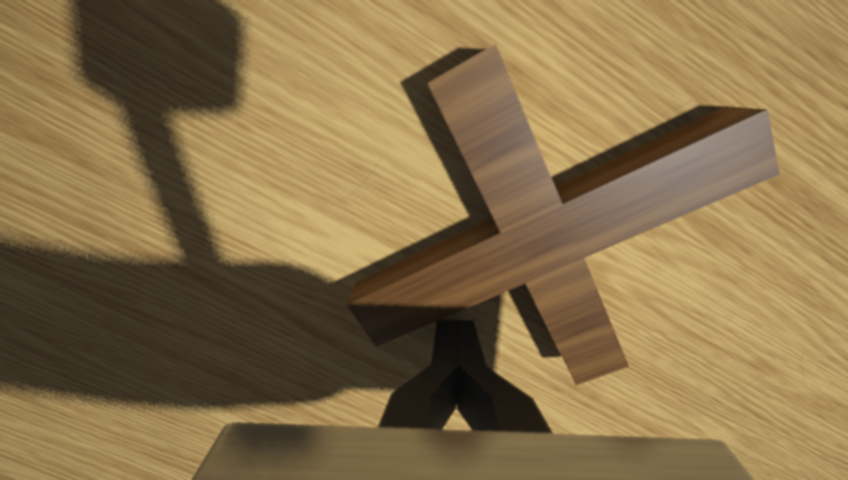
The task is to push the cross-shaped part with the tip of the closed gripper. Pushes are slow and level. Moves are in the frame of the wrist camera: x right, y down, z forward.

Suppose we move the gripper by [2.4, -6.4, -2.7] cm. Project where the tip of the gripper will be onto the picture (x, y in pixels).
[528, 180]

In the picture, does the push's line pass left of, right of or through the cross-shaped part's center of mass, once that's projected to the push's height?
Left of it

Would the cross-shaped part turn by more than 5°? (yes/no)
yes
